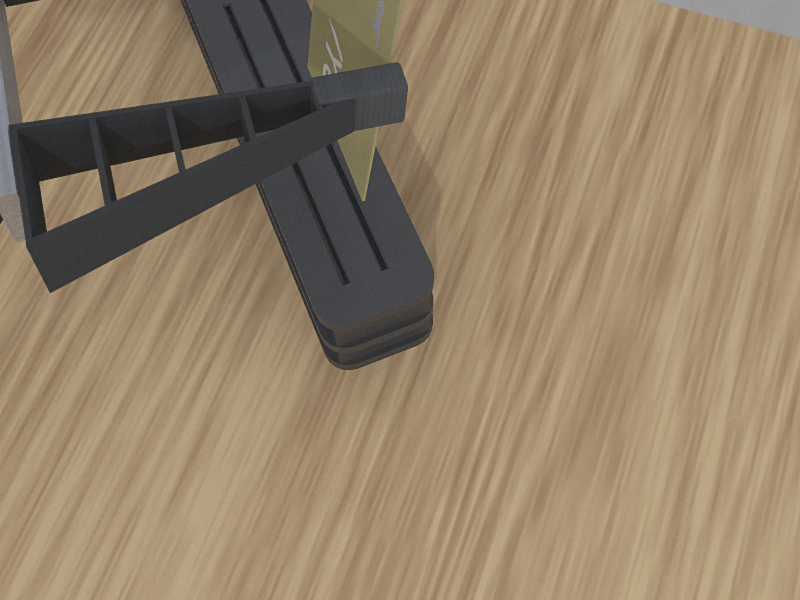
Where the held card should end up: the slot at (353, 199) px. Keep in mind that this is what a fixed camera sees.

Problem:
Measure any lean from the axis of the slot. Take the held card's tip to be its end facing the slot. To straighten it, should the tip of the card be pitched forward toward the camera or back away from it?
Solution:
The tip should be pitched back away from the camera.
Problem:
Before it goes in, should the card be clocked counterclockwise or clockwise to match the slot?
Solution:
counterclockwise
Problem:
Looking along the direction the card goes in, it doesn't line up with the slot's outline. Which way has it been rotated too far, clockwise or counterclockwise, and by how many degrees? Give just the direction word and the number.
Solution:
clockwise 2.2
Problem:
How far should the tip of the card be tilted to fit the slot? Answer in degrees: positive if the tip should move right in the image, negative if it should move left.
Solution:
+9.4°
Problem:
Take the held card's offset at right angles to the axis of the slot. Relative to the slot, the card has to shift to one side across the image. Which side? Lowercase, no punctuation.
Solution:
right
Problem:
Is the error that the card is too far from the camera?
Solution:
Yes
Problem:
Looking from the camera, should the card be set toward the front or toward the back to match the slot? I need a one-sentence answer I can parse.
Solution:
It should be set toward the front.
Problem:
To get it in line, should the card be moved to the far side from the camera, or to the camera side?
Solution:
To the camera side, 11.8 mm.
